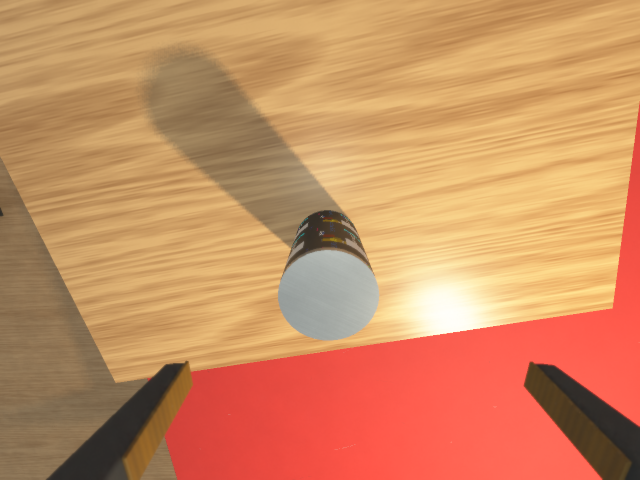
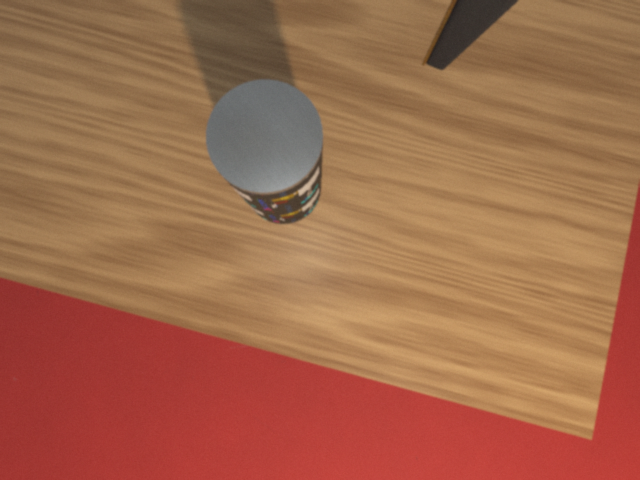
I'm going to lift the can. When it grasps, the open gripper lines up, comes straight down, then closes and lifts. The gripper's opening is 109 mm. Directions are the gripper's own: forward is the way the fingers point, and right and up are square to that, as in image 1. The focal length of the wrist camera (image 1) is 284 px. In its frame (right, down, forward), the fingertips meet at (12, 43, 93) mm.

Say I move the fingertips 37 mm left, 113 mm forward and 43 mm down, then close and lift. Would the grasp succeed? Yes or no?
No

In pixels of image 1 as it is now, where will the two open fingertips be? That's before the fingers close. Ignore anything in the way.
(218, 306) and (362, 306)

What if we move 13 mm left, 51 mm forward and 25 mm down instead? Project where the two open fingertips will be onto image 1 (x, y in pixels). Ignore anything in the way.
(217, 338) and (425, 338)

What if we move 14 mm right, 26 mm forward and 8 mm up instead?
(249, 309) and (521, 309)
